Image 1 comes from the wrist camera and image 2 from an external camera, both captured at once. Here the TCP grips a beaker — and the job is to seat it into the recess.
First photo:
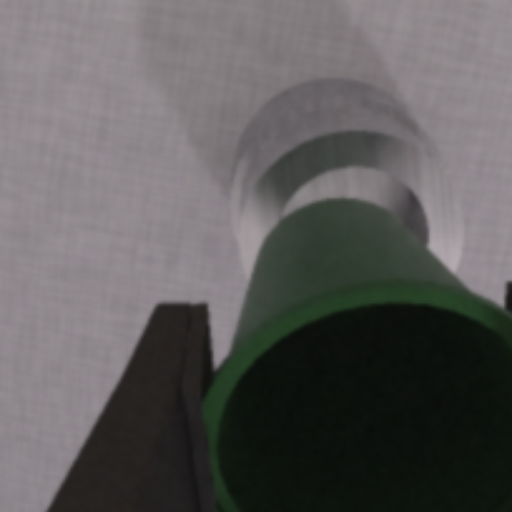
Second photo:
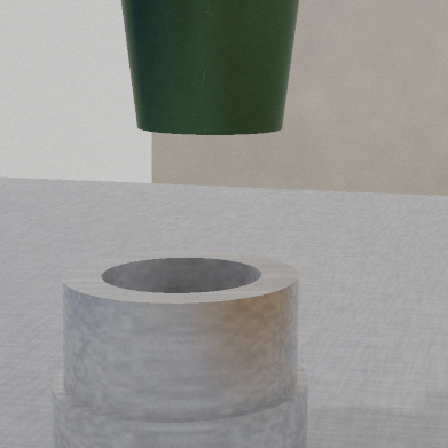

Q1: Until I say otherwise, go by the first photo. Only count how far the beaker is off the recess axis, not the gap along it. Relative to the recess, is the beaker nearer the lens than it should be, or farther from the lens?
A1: Nearer
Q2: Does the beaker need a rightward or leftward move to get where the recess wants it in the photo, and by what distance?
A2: Rightward, 4.1 mm
